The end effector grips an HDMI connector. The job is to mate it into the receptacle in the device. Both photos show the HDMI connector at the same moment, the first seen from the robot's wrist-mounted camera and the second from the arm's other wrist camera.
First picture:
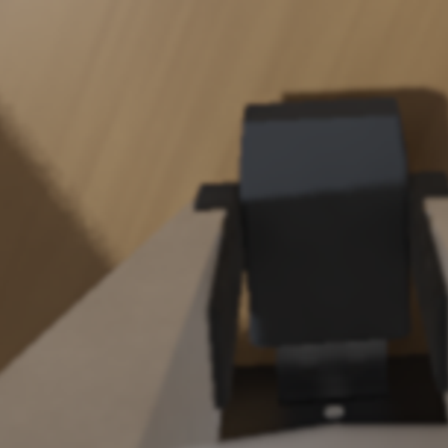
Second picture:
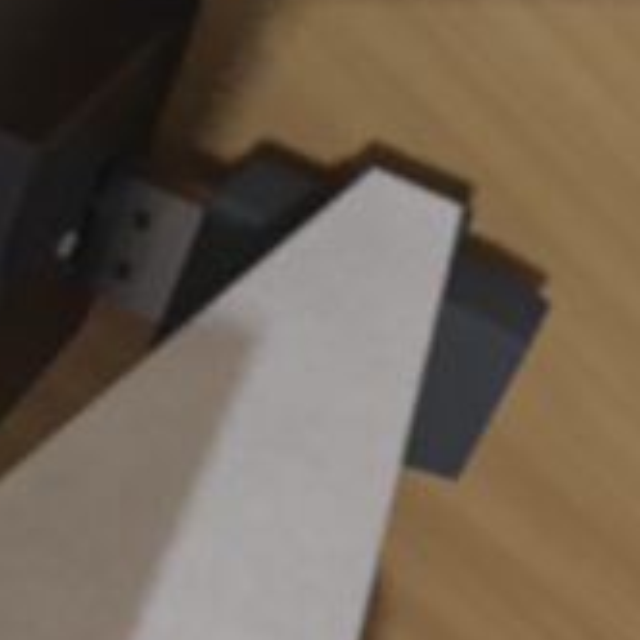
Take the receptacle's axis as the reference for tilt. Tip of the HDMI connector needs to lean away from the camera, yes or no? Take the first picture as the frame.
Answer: No
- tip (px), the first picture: [333, 390]
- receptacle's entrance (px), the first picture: [333, 391]
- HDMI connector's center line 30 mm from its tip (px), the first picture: [324, 176]
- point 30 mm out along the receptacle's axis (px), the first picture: [323, 174]
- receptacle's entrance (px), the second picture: [97, 208]
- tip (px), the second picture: [99, 210]
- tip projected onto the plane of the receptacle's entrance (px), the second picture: [97, 208]
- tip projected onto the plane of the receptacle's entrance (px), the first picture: [333, 392]

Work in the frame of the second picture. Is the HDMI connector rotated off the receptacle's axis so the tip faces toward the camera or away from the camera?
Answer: away
